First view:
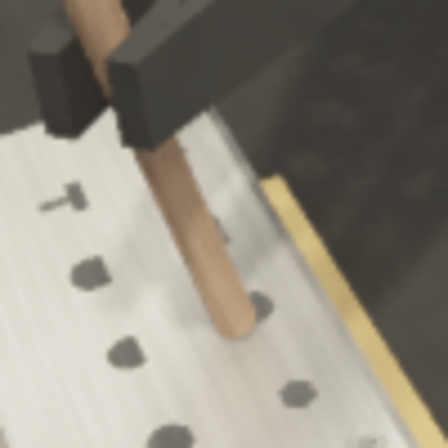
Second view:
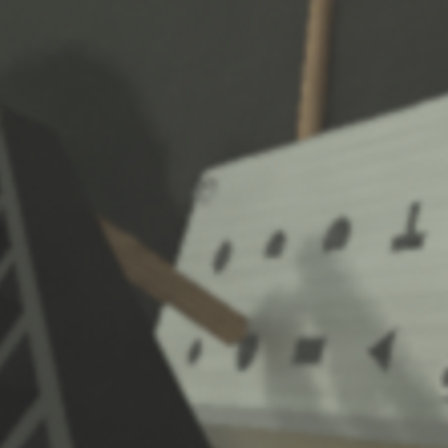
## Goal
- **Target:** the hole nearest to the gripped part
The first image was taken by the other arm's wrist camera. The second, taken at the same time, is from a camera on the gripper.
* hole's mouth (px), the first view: x=250, y=308
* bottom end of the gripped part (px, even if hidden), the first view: x=237, y=324
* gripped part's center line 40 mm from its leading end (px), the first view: x=108, y=42
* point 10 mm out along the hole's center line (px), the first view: x=236, y=238
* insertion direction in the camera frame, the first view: [-0.01, 0.68, 0.73]
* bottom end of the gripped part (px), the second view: x=239, y=333
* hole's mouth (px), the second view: x=246, y=351
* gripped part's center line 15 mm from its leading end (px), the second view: x=144, y=268
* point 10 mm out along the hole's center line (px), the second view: x=178, y=319
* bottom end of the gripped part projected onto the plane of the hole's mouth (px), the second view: x=242, y=335
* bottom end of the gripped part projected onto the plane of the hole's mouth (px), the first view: x=238, y=327
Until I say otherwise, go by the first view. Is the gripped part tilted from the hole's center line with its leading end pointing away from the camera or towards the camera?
away
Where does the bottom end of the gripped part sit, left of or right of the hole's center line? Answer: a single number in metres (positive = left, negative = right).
0.002
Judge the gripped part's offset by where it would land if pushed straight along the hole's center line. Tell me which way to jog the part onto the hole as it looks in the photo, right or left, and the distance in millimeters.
Right, 2 millimeters
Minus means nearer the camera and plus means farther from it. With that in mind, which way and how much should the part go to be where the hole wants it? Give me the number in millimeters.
+3 mm
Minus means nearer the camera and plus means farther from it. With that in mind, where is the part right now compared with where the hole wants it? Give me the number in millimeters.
-3 mm
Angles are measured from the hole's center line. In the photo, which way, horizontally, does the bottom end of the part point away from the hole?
Right
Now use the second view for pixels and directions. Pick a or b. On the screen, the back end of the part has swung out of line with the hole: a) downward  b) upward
b
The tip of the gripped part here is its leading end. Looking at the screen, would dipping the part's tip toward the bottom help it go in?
No
